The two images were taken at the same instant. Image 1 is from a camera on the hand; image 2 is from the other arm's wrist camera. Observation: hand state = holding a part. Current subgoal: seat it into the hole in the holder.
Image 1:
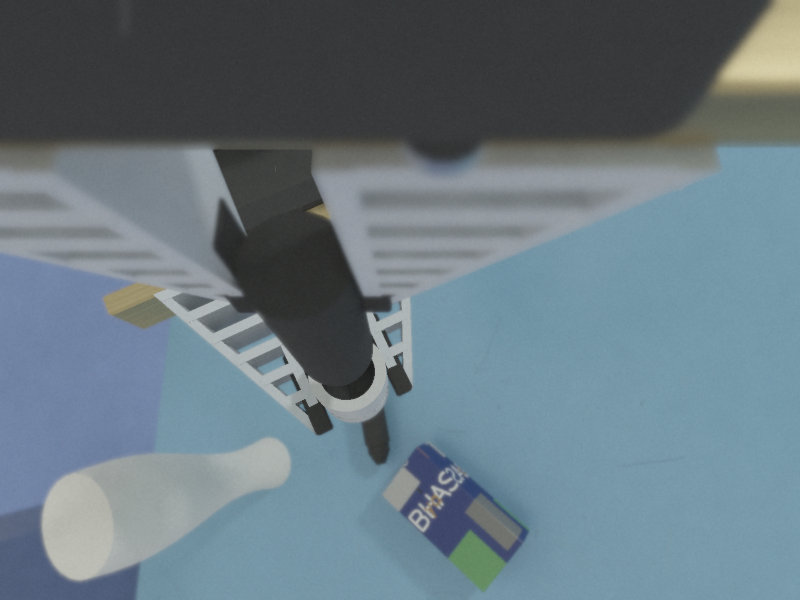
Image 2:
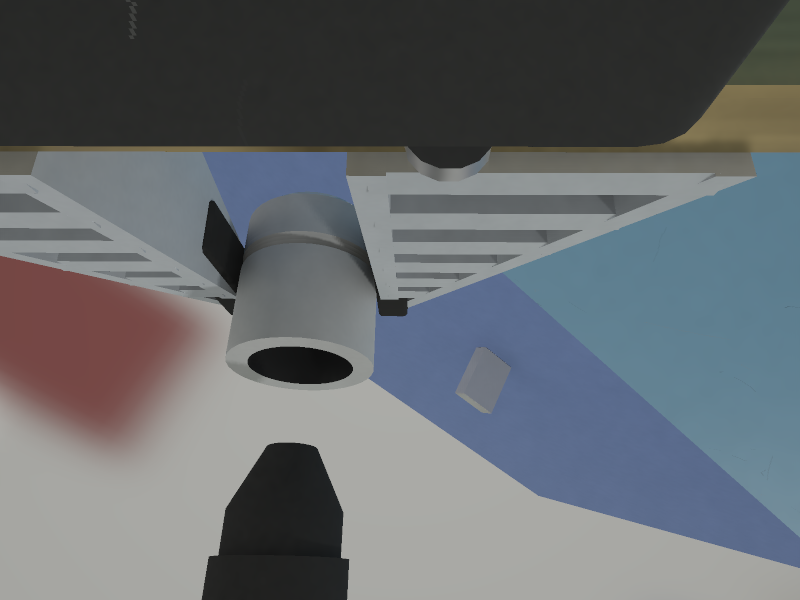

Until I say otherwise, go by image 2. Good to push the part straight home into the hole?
Yes. It's lined up and straight, so slide it straight in.
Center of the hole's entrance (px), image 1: (347, 372)
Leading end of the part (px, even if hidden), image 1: (342, 362)
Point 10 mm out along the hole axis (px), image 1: (342, 363)
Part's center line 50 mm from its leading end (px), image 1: (305, 284)
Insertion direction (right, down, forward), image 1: [0.01, 0.34, 0.94]
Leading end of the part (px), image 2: (292, 448)
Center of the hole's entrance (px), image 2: (300, 366)
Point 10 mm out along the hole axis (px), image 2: (293, 439)
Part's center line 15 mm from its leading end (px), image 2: (278, 580)
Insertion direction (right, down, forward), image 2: [0.01, -0.88, 0.47]
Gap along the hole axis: 11.0 mm
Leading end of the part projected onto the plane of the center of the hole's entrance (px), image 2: (300, 367)
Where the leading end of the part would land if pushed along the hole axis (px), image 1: (347, 372)
